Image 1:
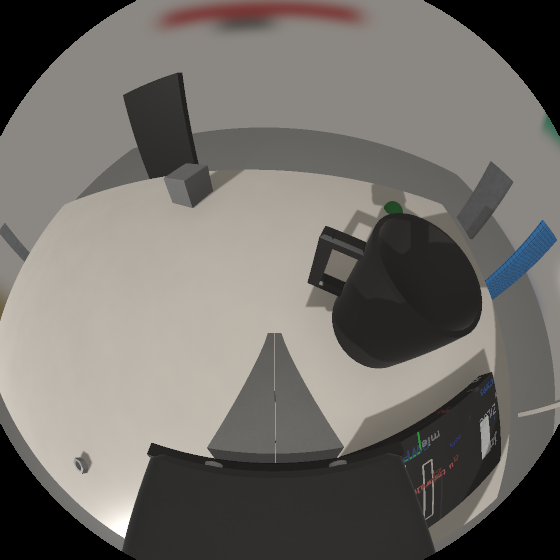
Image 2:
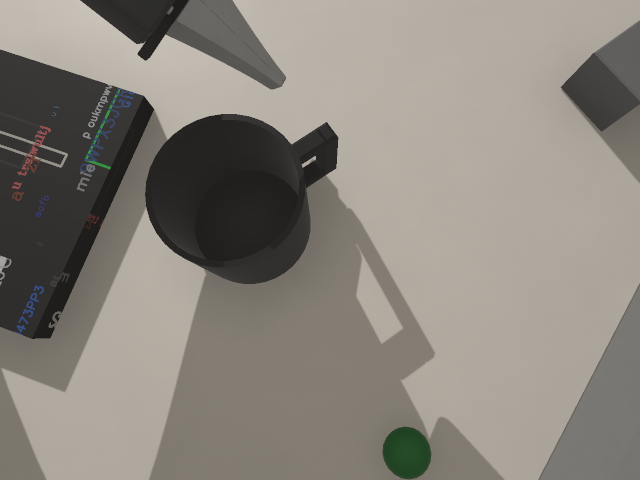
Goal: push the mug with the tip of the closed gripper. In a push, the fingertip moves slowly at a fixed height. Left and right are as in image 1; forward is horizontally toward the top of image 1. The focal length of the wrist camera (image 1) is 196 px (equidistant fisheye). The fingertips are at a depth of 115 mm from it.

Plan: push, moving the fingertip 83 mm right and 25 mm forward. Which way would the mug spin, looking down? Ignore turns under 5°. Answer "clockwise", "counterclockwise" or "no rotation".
no rotation

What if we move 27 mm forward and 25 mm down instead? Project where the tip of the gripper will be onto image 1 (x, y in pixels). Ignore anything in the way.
[275, 316]
